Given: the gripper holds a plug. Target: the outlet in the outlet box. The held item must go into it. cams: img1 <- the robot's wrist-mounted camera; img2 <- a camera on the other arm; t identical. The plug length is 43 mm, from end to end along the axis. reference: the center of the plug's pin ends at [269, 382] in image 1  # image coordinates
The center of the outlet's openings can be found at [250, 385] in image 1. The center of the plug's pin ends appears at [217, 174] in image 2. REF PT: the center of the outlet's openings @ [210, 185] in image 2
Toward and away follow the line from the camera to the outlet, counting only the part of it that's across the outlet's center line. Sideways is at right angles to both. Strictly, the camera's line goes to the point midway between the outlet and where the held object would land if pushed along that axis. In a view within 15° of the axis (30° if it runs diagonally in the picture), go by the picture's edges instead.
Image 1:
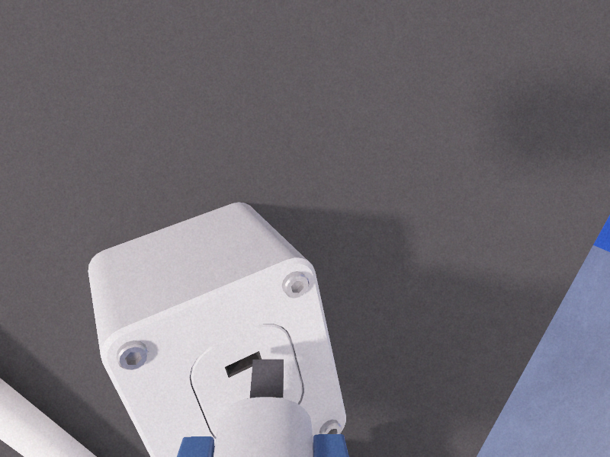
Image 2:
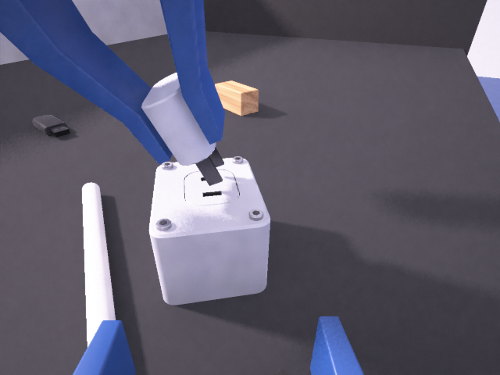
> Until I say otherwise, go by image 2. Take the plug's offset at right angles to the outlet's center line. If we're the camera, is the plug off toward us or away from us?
away from us

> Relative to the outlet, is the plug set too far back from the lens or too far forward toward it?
Too far back from the lens, 2.5 mm.

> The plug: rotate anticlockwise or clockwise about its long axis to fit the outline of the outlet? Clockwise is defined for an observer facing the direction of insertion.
Anticlockwise

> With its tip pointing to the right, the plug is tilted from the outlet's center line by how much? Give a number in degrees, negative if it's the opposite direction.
24

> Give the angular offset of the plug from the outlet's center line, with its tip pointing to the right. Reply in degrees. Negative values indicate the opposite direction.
24

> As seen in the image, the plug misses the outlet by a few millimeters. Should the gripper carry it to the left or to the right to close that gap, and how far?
To the left, 3.2 mm

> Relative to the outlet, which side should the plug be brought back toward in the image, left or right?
Left

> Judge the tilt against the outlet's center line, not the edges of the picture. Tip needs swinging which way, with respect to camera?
Toward the camera.

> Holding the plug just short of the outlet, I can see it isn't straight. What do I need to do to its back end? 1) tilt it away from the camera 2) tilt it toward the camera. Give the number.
1
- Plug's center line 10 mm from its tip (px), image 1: [267, 421]
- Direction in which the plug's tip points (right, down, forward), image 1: [-0.03, -0.49, 0.87]
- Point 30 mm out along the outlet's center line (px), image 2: [206, 120]
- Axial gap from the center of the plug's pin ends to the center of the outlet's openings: 4.2 mm
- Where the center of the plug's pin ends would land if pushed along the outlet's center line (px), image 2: [217, 182]
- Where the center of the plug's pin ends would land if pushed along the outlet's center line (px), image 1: [262, 371]
